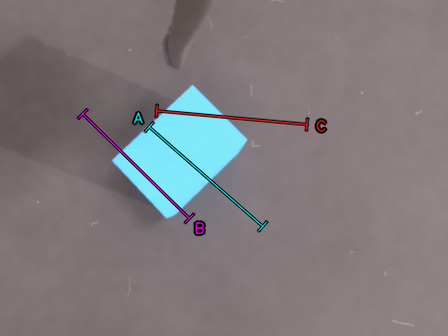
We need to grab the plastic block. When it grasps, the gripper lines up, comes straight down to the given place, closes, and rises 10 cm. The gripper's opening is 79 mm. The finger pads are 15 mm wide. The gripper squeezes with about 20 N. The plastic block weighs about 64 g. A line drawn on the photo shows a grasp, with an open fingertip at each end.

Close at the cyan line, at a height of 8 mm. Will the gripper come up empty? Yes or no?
No
